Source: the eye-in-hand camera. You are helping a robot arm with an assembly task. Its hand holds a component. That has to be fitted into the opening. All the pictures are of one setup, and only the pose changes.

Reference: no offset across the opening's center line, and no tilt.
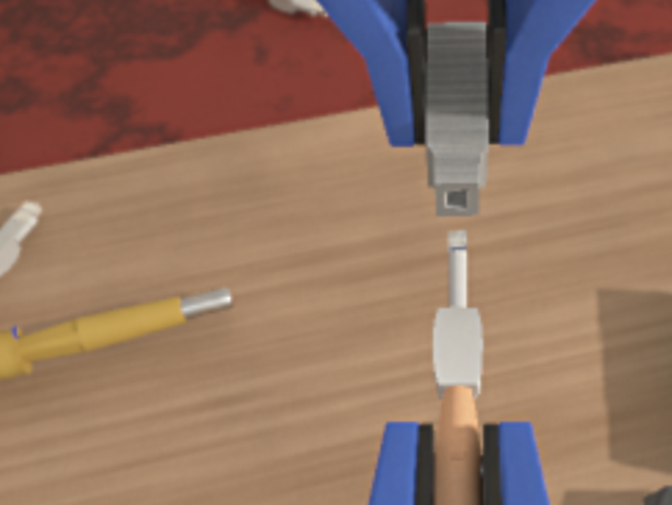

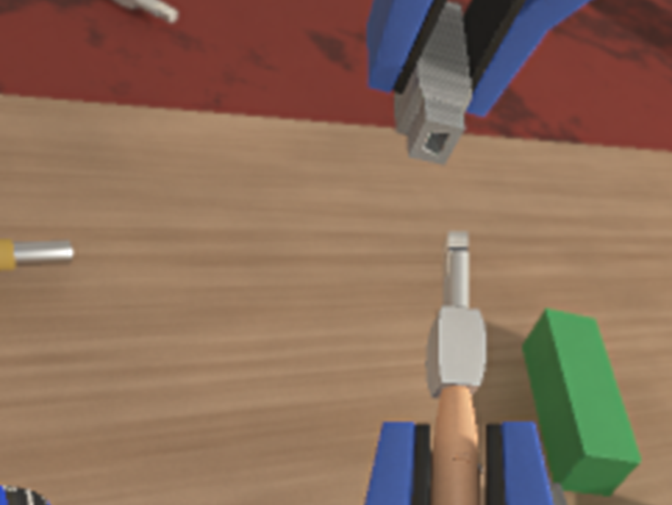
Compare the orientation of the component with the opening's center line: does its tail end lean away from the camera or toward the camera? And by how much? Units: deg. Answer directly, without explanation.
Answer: 7.3° away
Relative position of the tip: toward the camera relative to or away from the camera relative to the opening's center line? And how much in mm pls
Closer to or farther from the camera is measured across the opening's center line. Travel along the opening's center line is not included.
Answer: 1 mm toward
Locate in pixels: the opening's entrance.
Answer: (435, 143)
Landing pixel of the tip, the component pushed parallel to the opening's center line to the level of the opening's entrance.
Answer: (445, 136)

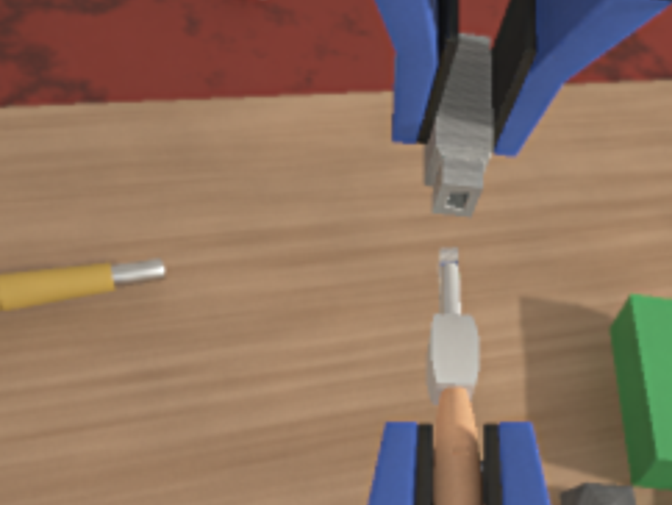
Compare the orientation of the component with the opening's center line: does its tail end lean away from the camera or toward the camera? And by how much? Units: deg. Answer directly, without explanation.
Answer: 8.6° toward
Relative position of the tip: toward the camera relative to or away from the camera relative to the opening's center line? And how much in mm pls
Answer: 2 mm toward
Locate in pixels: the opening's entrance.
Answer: (457, 200)
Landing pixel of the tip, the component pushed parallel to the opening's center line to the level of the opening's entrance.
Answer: (447, 195)

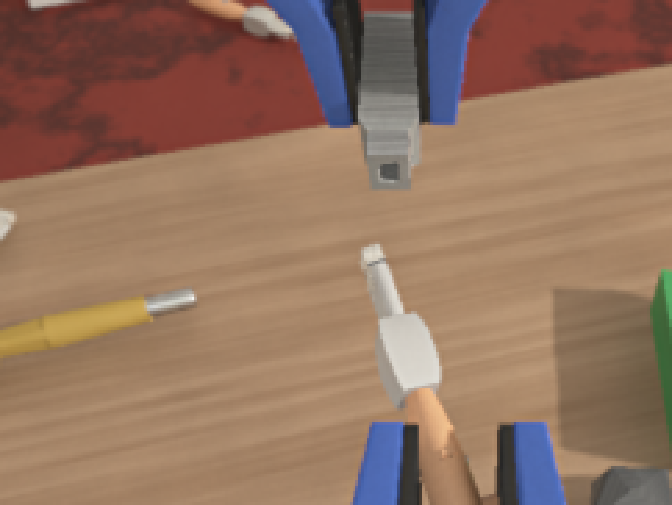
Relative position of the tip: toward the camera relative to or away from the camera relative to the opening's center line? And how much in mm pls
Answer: 1 mm toward
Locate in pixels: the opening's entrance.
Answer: (389, 173)
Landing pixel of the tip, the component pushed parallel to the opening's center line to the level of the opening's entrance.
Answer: (373, 167)

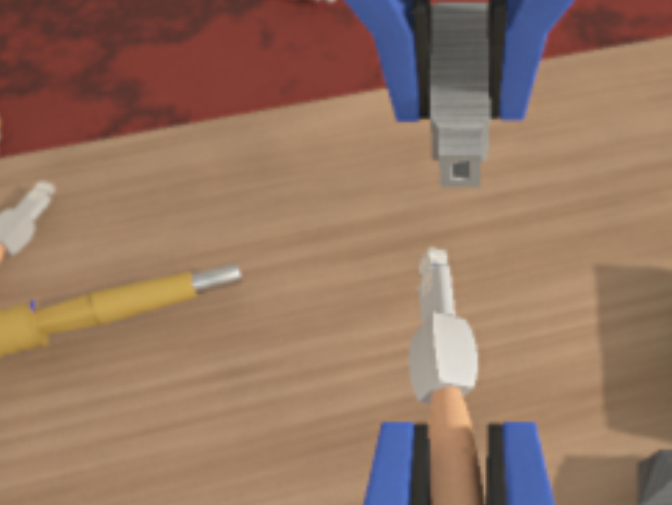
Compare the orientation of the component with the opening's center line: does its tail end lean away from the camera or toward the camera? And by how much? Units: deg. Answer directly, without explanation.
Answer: 9.2° toward
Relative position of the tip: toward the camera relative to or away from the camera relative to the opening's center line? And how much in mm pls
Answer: 1 mm away
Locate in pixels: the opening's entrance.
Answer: (460, 171)
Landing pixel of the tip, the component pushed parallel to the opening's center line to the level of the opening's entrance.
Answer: (432, 174)

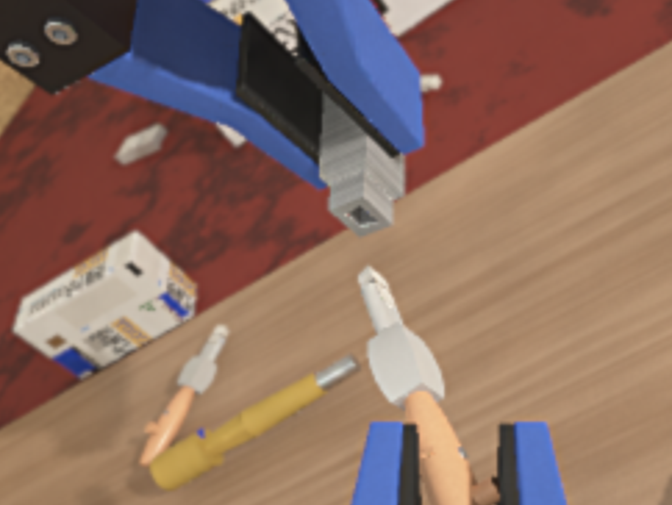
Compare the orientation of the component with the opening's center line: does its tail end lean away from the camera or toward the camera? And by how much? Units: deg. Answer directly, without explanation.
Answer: 10.4° toward
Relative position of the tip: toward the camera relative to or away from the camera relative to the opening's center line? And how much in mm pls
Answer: 0 mm
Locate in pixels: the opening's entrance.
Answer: (361, 217)
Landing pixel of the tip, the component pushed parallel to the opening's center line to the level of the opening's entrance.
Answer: (371, 218)

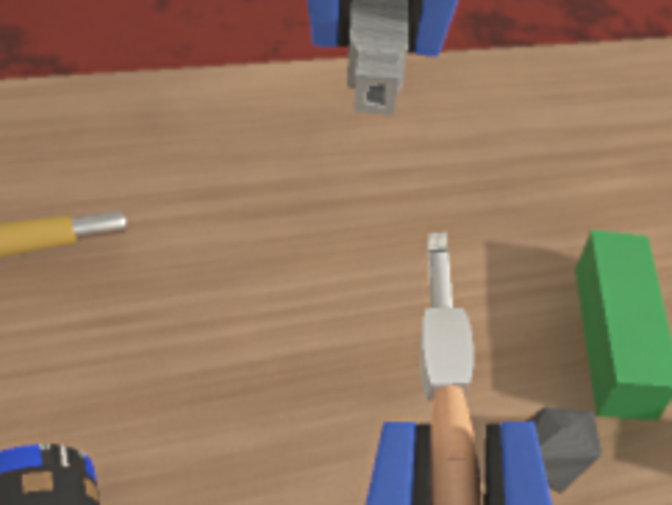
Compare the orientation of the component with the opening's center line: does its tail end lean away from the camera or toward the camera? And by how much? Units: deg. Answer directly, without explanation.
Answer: 0.7° away
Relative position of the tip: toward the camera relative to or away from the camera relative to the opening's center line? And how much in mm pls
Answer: 0 mm
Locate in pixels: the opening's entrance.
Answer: (376, 95)
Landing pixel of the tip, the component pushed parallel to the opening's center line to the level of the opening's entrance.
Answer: (433, 97)
